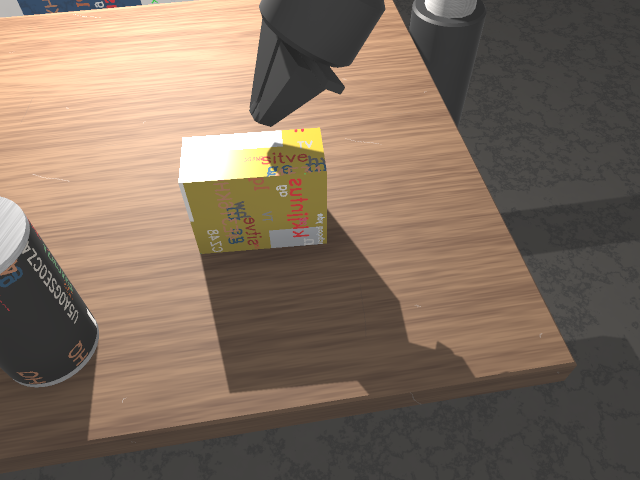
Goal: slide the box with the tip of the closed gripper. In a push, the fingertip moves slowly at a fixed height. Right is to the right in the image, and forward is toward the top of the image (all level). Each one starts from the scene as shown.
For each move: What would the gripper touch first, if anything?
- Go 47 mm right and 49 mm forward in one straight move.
Nothing
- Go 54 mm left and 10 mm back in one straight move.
Nothing
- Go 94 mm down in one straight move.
The box
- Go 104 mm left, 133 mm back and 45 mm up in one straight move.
Nothing
